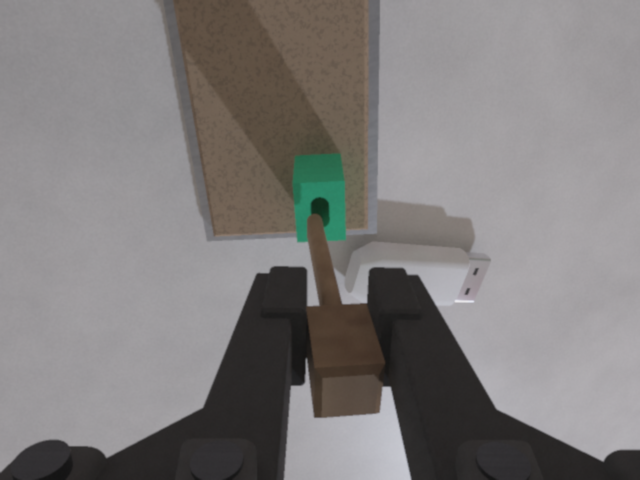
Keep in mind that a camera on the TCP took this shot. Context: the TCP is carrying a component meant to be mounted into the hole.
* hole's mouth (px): (320, 212)
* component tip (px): (314, 227)
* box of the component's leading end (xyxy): [306, 214, 321, 240]
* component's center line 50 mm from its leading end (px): (348, 392)
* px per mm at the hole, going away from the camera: 3.8
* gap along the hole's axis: 3 mm
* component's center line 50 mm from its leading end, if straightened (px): (315, 394)
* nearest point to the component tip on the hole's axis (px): (320, 218)
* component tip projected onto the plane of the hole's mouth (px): (314, 221)

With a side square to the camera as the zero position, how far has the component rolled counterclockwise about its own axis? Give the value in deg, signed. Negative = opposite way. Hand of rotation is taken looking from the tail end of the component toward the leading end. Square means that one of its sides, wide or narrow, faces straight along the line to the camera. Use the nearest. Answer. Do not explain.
-11.1

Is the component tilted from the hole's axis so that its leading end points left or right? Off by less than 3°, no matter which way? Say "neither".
left

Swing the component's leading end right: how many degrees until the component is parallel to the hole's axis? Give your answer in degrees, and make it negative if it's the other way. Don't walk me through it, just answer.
5.4

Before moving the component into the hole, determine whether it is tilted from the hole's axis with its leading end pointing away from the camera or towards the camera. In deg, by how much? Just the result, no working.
0.0°

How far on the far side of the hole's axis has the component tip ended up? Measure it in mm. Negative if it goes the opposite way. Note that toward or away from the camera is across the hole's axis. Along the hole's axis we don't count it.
2

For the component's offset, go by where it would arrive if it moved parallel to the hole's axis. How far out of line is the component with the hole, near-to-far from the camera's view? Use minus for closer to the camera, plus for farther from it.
+2 mm
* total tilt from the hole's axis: 5.4°
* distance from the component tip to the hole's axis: 3 mm
